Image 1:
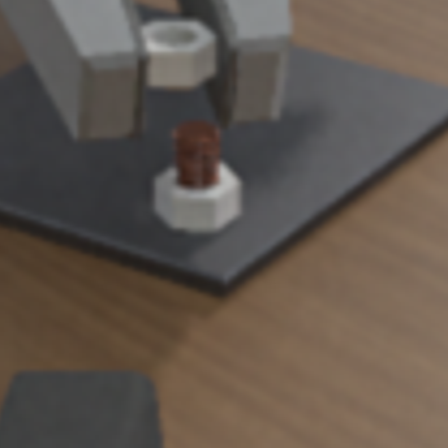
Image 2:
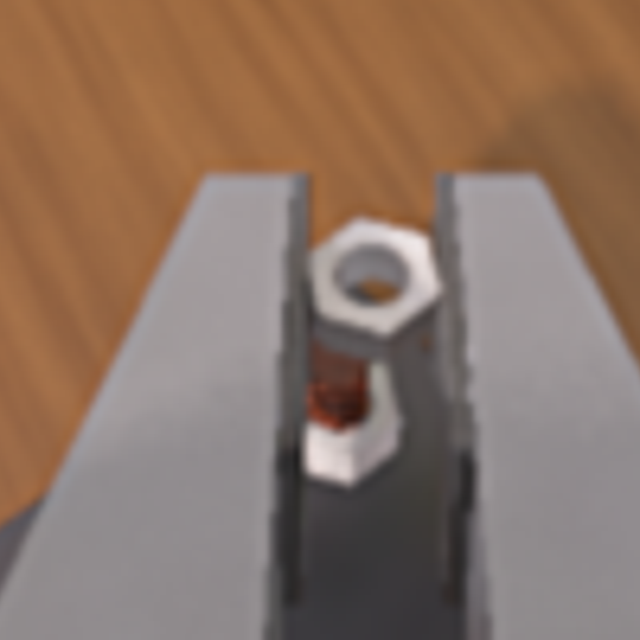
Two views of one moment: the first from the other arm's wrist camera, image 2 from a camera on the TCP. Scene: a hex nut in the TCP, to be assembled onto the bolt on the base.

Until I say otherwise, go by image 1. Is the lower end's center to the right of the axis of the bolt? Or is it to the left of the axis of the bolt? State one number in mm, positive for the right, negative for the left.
-3.0
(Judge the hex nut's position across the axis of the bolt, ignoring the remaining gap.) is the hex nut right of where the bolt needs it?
no
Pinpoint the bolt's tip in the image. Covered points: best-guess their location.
[197, 129]
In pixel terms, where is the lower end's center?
[173, 72]
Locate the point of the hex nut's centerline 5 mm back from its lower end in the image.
[173, 37]
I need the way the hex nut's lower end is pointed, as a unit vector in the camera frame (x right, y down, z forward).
[-0.03, 0.89, 0.45]
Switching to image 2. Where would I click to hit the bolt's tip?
[338, 358]
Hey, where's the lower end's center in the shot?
[372, 310]
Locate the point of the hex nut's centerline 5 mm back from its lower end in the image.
[372, 275]
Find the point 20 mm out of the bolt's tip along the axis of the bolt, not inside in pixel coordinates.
[335, 218]
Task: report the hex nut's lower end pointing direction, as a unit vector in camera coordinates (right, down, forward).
[0.00, 0.64, 0.77]
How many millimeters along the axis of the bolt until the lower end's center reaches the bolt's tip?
8.3 mm
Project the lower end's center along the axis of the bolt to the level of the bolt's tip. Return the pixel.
[371, 365]
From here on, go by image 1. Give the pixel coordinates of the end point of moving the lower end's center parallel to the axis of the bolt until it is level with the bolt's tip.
[174, 130]
